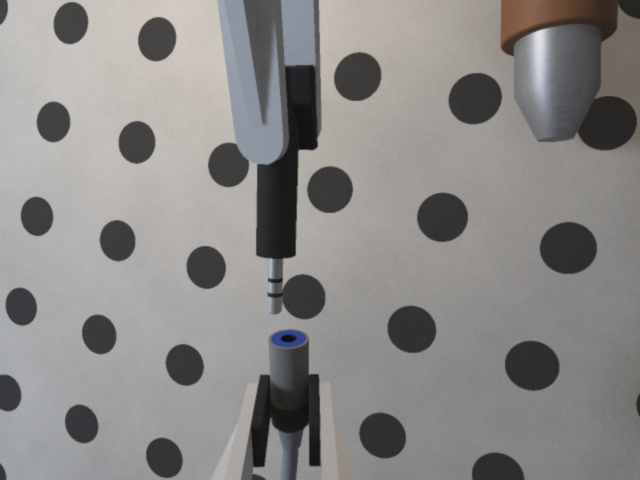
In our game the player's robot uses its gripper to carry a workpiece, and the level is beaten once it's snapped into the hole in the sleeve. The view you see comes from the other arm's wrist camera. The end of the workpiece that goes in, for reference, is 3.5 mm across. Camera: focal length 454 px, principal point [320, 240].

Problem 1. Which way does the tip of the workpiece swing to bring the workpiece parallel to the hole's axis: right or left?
right
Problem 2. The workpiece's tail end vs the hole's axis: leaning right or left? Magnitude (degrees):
3 deg right
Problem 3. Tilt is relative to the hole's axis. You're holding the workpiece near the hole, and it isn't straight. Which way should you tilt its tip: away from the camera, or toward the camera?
away
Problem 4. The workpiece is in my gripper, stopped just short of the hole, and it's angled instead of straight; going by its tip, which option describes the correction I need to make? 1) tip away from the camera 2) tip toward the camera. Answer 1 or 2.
1
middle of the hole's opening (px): [288, 338]
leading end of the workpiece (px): [274, 312]
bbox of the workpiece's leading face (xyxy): [269, 311, 279, 314]
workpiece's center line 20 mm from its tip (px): [276, 229]
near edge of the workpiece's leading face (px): [274, 314]
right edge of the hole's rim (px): [296, 338]
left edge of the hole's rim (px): [280, 338]
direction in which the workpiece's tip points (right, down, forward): [-0.04, 0.99, 0.17]
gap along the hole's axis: 6 mm
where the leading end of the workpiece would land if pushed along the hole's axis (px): [275, 335]
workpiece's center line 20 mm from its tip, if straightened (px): [271, 231]
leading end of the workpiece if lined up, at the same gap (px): [288, 315]
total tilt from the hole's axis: 7 deg
